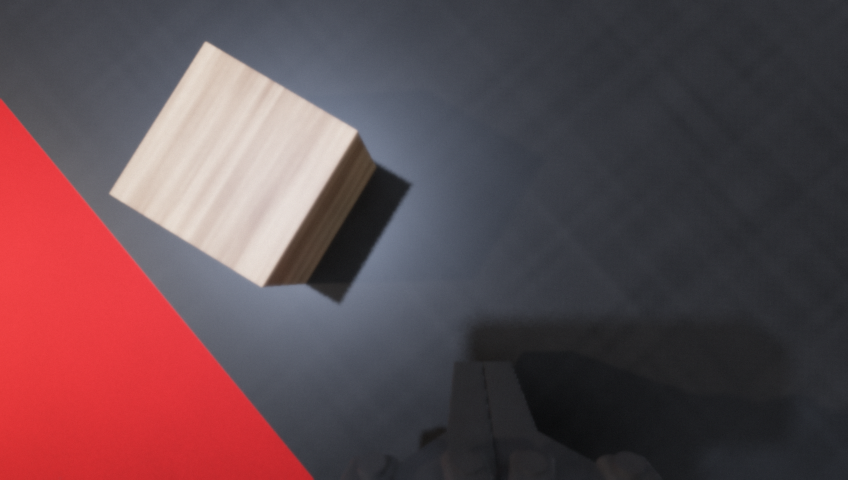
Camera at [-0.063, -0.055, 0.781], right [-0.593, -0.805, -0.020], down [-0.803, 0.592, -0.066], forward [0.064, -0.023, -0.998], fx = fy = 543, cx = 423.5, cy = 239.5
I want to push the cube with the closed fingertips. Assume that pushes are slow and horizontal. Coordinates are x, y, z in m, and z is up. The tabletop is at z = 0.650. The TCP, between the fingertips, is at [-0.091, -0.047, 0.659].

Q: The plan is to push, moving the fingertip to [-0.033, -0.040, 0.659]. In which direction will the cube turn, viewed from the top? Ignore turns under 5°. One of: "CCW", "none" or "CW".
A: none

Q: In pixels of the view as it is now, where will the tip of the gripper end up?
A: [301, 213]
